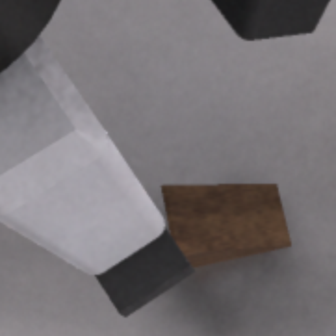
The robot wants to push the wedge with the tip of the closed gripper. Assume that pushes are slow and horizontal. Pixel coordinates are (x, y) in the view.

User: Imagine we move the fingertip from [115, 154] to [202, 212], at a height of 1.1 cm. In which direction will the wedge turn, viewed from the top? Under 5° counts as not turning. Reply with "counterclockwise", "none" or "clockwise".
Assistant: counterclockwise
